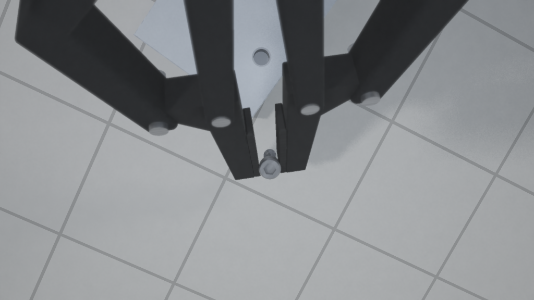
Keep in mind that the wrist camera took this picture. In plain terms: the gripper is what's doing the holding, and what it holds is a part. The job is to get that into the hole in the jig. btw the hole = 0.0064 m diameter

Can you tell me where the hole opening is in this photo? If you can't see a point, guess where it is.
(261, 57)

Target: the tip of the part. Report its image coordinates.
(269, 154)

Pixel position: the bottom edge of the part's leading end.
(269, 160)

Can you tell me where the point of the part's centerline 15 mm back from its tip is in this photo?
(269, 165)

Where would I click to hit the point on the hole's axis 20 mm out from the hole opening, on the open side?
(262, 52)

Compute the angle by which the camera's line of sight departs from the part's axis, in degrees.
14.5

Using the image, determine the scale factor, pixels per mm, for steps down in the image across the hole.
2.6

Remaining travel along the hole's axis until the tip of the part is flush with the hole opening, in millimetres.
Unclear from nearly end-on: about 3 to 20 mm. A look from the side would help.

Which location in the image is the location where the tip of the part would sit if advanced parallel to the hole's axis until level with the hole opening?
(269, 152)

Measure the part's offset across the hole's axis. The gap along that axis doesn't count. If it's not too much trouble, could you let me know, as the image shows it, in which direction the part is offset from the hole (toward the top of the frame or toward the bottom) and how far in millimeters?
Toward the bottom of the frame, 39 mm

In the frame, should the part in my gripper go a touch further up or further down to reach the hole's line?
up

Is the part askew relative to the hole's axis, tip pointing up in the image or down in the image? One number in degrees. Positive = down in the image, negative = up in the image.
-5.1

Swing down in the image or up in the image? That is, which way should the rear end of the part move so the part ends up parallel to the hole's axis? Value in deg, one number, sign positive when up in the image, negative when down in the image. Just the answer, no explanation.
+5.1
